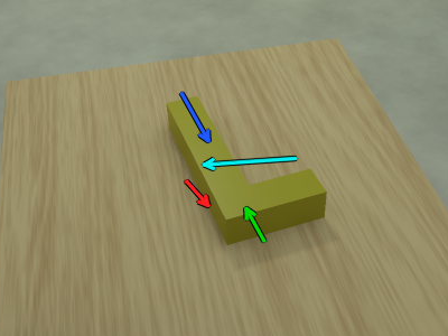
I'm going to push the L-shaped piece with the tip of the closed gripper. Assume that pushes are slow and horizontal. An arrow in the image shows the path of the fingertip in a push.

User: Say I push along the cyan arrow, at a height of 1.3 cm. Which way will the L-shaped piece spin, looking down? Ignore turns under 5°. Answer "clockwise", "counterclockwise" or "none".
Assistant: counterclockwise
